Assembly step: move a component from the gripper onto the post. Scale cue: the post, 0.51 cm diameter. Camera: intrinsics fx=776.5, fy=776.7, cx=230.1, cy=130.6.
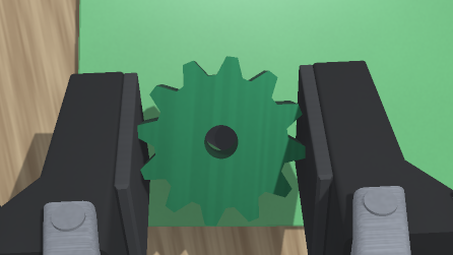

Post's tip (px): (228, 138)
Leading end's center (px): (220, 135)
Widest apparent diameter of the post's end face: 28 px
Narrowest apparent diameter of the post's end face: 27 px
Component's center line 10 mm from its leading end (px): (221, 140)
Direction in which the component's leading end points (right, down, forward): [-0.02, -0.08, 1.00]

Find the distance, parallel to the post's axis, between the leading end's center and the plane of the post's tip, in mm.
Can't tell exactly when looking along the axis: roughly 0 to 12 mm. A side view would help.
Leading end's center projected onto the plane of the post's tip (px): (219, 134)
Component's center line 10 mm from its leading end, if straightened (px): (230, 139)

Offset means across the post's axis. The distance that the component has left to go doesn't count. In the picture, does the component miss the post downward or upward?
It misses upward in the picture.

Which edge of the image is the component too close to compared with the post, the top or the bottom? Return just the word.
top

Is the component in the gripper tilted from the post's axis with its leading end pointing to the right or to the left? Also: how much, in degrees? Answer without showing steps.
8.7 degrees right

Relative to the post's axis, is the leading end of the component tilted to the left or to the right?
Right
